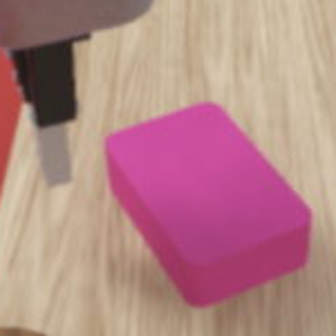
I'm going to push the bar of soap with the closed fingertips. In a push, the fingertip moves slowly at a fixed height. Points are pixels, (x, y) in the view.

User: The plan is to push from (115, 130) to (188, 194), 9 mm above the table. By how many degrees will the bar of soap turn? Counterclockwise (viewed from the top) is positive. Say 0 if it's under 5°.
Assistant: 0
